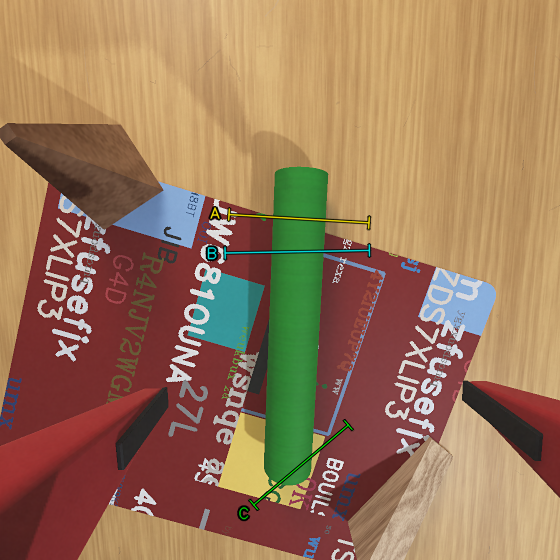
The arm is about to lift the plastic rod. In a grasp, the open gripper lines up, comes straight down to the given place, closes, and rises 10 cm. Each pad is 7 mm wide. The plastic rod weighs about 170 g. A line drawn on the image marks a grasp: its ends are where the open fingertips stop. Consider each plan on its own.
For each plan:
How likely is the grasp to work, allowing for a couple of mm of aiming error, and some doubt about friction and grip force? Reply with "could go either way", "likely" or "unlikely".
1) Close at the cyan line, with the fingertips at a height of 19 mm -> likely
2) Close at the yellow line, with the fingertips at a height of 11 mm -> likely
